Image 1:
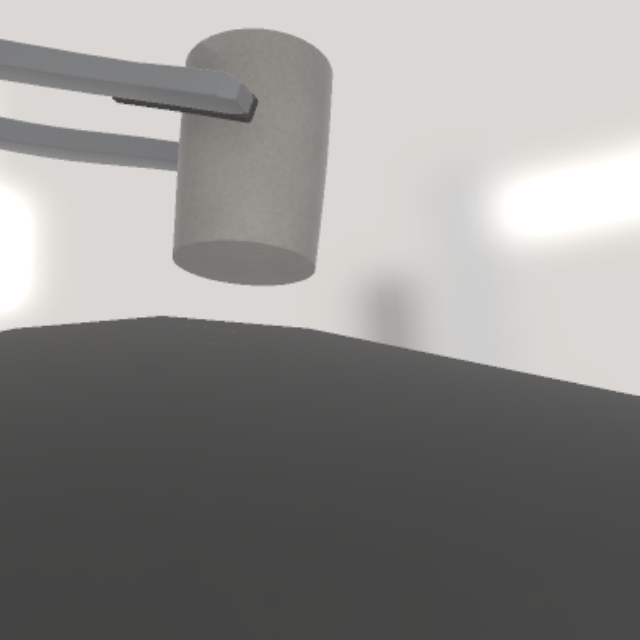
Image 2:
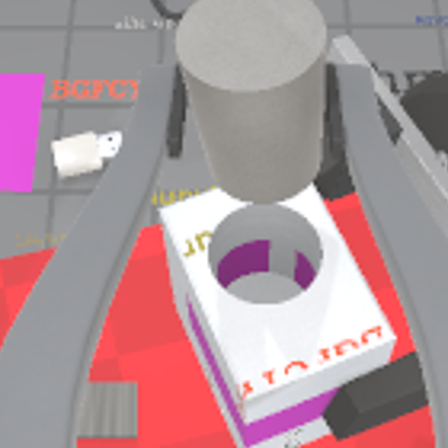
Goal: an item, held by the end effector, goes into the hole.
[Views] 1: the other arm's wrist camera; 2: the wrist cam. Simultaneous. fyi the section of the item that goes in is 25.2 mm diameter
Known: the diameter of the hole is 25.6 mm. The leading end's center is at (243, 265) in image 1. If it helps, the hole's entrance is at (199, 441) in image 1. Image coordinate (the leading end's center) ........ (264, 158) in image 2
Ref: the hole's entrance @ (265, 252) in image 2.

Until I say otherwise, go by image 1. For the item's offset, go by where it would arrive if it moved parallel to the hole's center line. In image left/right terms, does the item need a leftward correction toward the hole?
Yes
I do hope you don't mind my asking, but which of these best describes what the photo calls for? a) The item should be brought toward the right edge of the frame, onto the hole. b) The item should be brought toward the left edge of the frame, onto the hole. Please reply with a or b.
b
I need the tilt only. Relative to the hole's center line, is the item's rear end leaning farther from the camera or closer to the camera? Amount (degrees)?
Farther, 2°
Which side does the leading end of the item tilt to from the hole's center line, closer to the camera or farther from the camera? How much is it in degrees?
Closer, 2°
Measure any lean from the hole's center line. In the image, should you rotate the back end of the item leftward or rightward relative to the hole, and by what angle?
Leftward, 6°
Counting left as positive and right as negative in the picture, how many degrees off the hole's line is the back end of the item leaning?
-6°
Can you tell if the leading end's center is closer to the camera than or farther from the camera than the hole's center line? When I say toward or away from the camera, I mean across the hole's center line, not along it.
Closer
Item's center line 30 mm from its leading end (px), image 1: (256, 103)
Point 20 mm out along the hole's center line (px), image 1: (200, 315)
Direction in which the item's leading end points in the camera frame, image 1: [-0.12, 0.96, -0.24]
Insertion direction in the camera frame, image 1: [-0.02, 0.98, -0.21]
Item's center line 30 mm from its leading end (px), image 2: (253, 58)
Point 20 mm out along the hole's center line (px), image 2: (265, 208)
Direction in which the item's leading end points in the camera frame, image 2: [0.08, 0.67, 0.74]
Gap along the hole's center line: 27.6 mm
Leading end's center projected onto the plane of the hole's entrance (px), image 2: (264, 223)
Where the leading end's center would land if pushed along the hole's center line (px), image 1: (243, 441)
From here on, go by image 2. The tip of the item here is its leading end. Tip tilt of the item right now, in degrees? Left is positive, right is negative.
-4°
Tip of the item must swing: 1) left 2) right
1
